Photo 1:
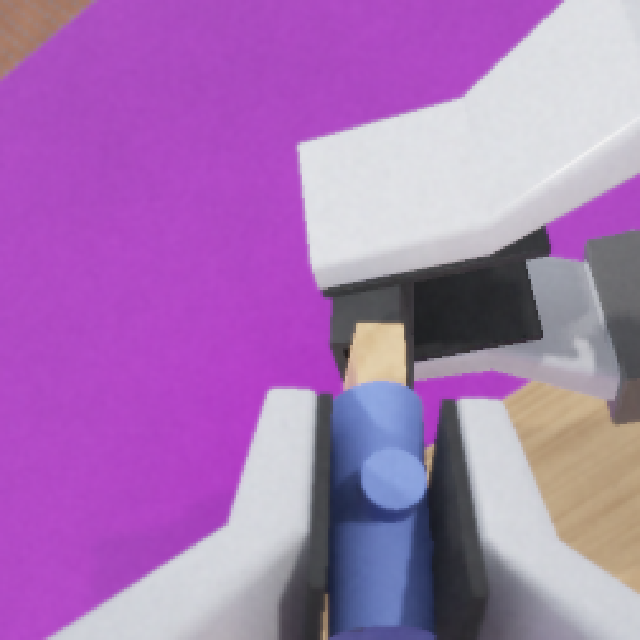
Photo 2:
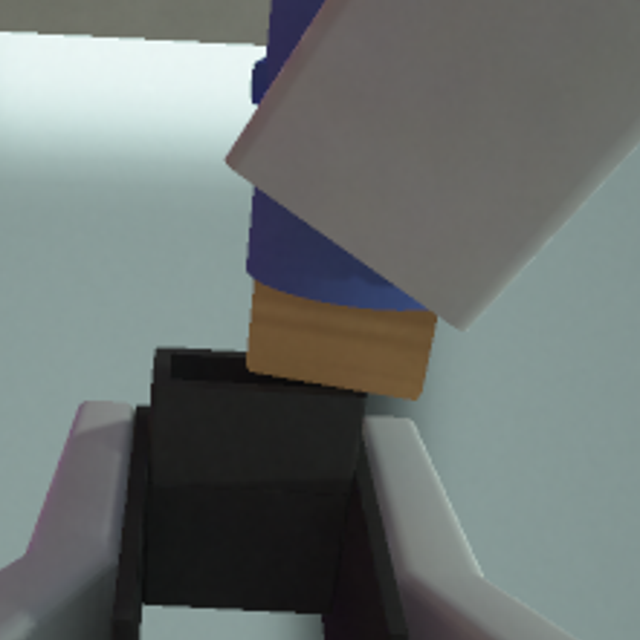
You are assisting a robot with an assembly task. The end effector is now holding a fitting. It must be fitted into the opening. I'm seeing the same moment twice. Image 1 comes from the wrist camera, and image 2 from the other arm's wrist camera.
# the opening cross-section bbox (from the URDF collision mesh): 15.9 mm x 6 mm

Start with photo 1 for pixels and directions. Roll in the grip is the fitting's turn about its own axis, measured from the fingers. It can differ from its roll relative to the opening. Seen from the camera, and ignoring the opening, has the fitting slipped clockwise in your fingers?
Yes

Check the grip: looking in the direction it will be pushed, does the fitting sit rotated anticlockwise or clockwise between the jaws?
It sits rotated clockwise between the jaws.

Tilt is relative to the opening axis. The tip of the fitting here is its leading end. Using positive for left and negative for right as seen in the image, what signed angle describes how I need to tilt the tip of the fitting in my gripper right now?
-3.0°

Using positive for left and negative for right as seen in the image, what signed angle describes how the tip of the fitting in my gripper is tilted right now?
3.0°

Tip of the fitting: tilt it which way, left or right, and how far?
3.0° to the right

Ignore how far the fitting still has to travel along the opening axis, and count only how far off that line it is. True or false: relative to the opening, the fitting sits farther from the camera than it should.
False

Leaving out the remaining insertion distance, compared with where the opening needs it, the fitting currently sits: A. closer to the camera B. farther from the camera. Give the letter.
A

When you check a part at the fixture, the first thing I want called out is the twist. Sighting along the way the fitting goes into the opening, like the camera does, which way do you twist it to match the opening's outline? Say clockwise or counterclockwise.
counterclockwise

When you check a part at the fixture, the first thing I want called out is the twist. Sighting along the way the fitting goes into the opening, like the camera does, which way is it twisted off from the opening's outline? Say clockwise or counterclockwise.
clockwise

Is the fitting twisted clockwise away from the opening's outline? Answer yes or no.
Yes
